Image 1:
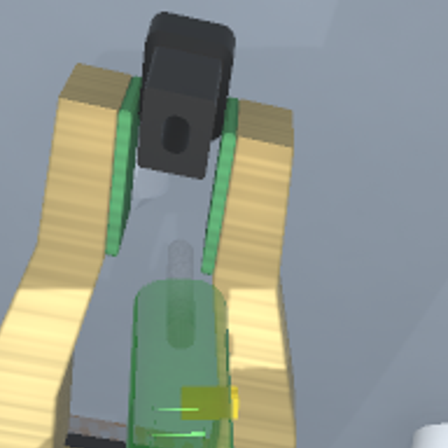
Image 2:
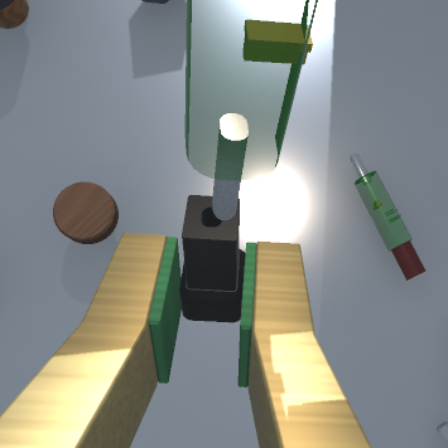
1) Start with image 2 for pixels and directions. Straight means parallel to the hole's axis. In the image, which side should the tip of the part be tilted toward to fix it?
Right
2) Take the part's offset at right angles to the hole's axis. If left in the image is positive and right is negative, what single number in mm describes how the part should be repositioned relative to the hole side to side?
+2 mm
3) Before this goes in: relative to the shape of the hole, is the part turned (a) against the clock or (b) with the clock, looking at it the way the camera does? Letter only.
a
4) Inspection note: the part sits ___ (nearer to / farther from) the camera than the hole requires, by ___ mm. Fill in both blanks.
Nearer to, 10 mm
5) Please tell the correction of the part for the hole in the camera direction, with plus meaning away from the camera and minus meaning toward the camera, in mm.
+10 mm
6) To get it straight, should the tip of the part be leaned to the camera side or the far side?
Lean it 7° to the camera side.
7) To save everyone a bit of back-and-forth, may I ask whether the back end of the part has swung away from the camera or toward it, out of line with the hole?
Toward
